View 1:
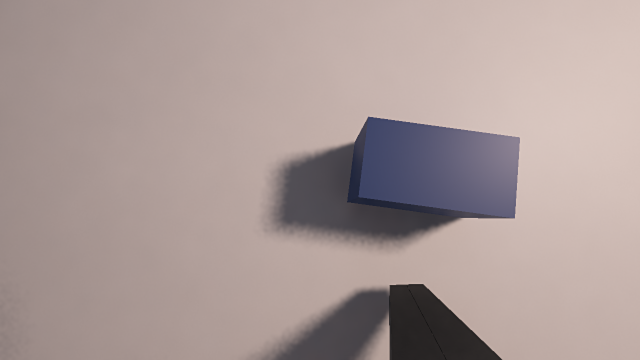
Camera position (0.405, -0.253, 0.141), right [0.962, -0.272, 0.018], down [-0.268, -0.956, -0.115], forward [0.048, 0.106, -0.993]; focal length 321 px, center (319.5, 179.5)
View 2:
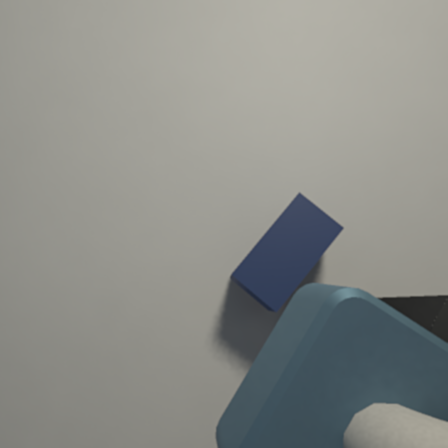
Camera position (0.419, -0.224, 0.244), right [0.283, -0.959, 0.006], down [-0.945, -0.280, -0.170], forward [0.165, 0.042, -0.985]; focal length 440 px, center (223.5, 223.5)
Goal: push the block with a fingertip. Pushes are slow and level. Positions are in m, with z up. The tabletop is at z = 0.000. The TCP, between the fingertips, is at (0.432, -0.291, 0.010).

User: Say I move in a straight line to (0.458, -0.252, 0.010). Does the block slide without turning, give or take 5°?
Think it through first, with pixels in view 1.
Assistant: The push goes from (404, 291) to (435, 180).
In view 1, it goes mostly up.
The center of mass is at (422, 174). Projected to the push's height, it's at (415, 176).
The push's line passes right of the center of mass.
Pushing up, right of the center of mass, turns it counterclockwise.
Answer: No.
